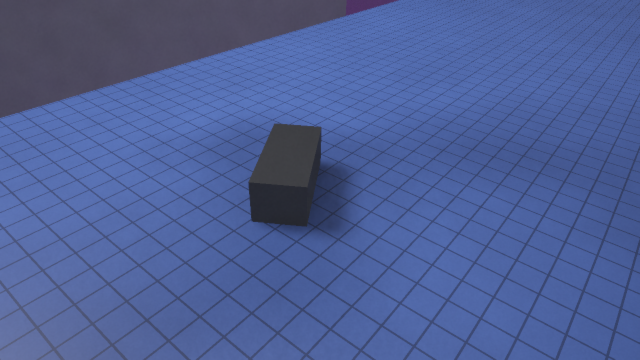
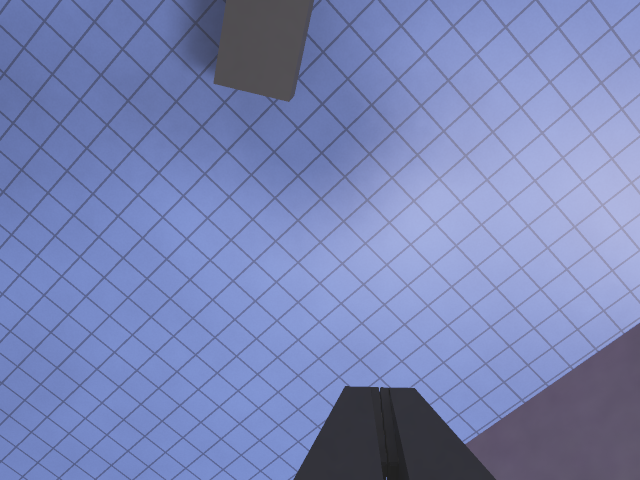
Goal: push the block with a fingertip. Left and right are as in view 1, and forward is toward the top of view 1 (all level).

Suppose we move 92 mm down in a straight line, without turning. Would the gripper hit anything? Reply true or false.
false
